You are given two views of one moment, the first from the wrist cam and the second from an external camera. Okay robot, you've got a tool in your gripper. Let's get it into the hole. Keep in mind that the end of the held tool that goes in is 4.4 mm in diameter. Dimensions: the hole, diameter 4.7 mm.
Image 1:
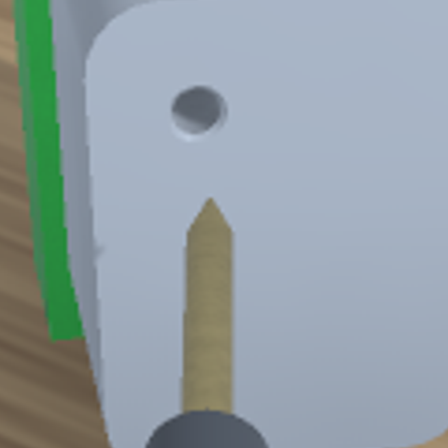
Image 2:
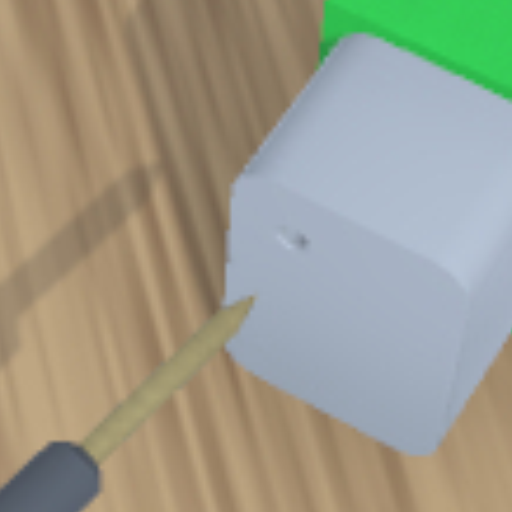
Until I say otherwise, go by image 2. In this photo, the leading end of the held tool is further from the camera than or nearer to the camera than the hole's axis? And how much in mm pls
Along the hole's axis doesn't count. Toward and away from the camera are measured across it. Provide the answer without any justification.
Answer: 3.6 mm further
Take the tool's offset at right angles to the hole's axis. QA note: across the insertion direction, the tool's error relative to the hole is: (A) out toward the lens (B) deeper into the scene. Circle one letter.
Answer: B
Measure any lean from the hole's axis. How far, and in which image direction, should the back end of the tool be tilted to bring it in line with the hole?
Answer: 10° to the right
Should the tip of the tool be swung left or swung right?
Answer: It should be swung left.
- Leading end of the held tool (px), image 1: (210, 200)
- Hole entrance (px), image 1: (197, 114)
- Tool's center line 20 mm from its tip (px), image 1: (208, 323)
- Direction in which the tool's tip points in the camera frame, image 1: [-0.01, -0.70, 0.71]
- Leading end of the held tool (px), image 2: (255, 295)
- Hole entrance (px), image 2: (291, 238)
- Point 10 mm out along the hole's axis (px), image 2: (257, 285)
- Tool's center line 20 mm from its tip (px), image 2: (165, 381)
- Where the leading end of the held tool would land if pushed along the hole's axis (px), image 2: (287, 251)
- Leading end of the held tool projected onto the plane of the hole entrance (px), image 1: (194, 149)
